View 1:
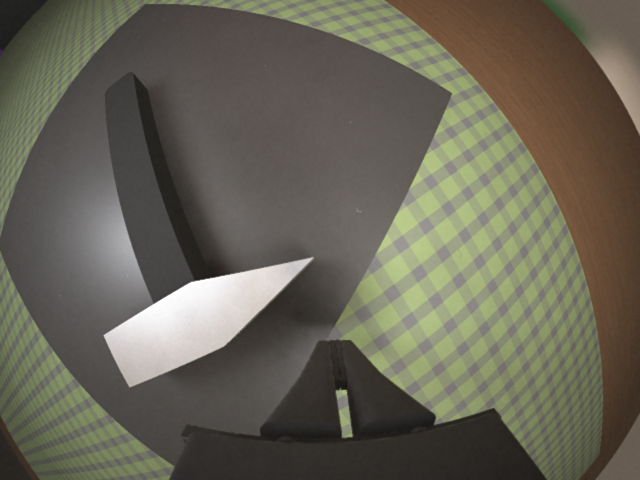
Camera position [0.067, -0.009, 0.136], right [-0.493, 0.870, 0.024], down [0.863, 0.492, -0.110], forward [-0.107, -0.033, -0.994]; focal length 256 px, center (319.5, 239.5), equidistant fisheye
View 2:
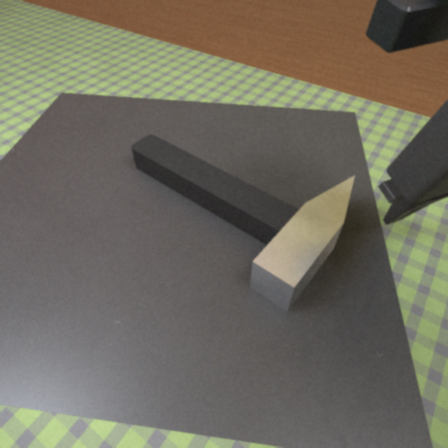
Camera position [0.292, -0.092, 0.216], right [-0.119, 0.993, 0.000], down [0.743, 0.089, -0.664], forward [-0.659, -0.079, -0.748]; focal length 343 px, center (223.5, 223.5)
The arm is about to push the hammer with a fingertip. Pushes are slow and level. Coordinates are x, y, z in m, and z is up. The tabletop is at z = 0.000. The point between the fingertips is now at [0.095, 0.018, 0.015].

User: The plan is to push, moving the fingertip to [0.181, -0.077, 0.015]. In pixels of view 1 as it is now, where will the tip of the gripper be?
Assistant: [126, 367]

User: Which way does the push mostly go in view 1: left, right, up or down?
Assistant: left

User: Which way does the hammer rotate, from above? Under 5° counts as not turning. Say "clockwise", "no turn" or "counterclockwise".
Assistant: clockwise
